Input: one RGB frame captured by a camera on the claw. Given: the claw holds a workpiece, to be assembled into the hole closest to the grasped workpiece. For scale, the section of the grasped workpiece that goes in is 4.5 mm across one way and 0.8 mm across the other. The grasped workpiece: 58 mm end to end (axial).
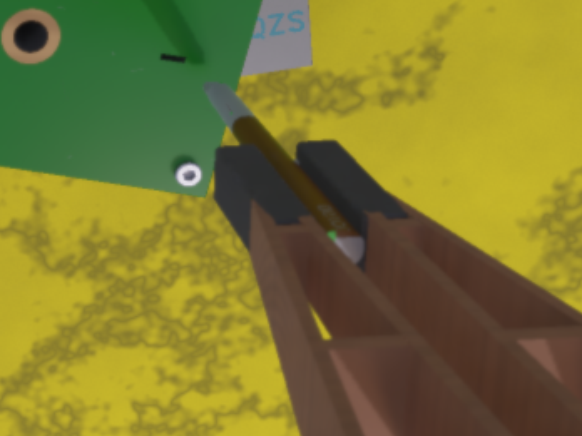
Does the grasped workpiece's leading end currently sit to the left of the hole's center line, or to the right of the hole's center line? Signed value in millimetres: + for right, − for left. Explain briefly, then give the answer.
Tip at (211, 82), hole at (172, 58)
Gap along the axis ≈ 2.9 mm
Pushed straight in, it lands at (206, 77)
Its miss has a component of 35.6 px right
Scale that way ≈ 5.02 px/mm
Offset = 35.6 / 5.02 = 7.1 mm
So: 7.1
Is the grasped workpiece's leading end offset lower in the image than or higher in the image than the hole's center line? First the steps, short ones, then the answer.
Tip at (211, 82), hole at (172, 58)
Gap along the axis ≈ 2.9 mm
Pushed straight in, it lands at (206, 77)
Its miss has a component of 18.4 px toward the bottom of the picture
Scale that way ≈ 4.62 px/mm
Offset = 18.4 / 4.62 = 4.0 mm
So: lower
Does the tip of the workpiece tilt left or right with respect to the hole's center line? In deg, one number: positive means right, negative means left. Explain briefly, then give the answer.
Tip at (211, 82)
50 mm back along its center line: (317, 220)
If it were straight, that would be at (321, 219)
The difference has a component of 3.9 px left
At about 6.68 px/mm, that's 3.9 / 6.68 = 0.6 mm
Its rear end leans asin(0.6 / 50) = 1° that way, so its tip points right
So: 1
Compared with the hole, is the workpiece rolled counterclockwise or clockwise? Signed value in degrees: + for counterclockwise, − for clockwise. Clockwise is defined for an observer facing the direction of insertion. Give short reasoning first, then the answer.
Across its tip, its midline runs from (204, 83) to (217, 82)
Matched to the hole, that would run from (205, 81) to (217, 83)
So it's rolled about 13° counterclockwise
So: 13
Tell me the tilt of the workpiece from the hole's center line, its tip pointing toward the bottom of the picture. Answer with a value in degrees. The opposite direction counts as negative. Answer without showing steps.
0
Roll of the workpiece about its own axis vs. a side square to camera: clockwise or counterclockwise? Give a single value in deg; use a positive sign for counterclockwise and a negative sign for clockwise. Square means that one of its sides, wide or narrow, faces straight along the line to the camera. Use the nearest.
-35
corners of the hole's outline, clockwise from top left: (161, 53), (186, 57), (184, 63), (159, 59)
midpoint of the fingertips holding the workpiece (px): (274, 169)
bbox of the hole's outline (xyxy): [159, 53, 186, 63]
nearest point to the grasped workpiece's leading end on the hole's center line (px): (177, 64)
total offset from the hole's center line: 8.1 mm
